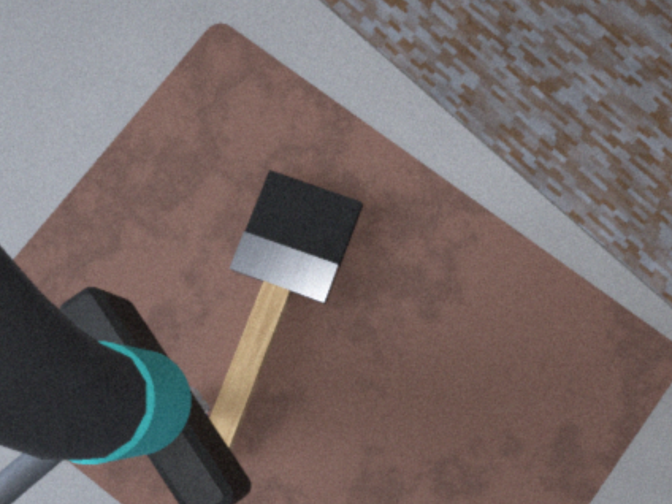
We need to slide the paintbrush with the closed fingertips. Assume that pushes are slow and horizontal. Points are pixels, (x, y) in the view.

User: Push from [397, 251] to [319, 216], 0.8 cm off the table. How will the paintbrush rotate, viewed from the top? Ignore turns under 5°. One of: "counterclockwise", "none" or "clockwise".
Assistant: counterclockwise
